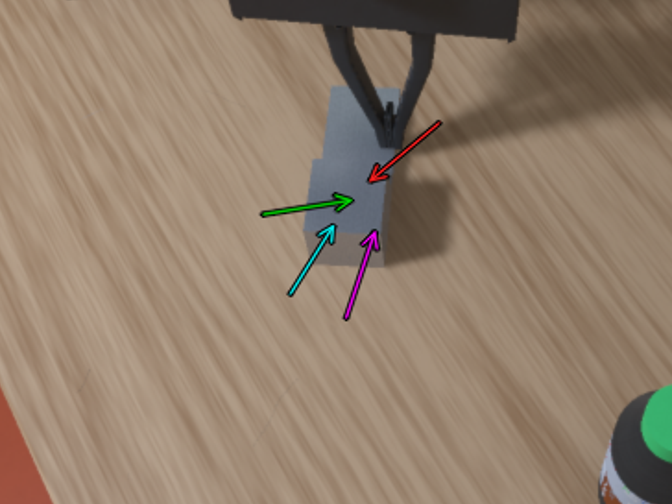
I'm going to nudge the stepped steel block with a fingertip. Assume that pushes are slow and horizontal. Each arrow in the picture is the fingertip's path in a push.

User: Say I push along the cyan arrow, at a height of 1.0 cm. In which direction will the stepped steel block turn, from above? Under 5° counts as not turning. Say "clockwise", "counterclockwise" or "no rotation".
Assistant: no rotation
